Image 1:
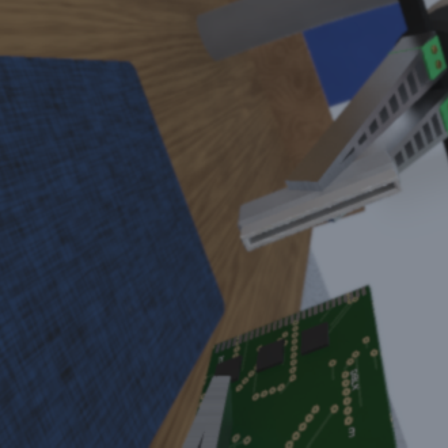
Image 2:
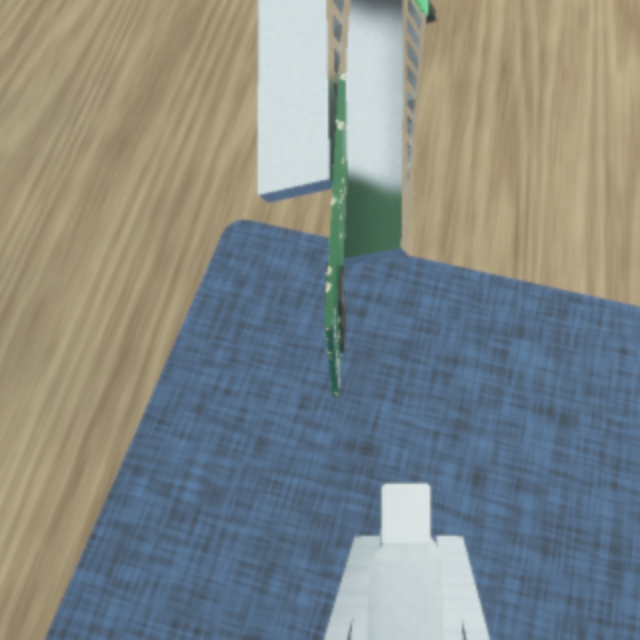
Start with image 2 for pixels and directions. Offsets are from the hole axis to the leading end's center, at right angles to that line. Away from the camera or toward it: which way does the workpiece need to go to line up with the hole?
toward
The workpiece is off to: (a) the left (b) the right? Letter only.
a
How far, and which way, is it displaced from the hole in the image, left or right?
15.3 mm left
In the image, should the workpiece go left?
No
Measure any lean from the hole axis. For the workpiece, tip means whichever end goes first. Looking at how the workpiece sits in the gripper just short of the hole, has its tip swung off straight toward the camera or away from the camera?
Its tip has swung 6° toward the camera.
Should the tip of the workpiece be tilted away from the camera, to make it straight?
Yes
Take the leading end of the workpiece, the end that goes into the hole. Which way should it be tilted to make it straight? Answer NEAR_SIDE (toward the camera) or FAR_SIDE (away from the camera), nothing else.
FAR_SIDE
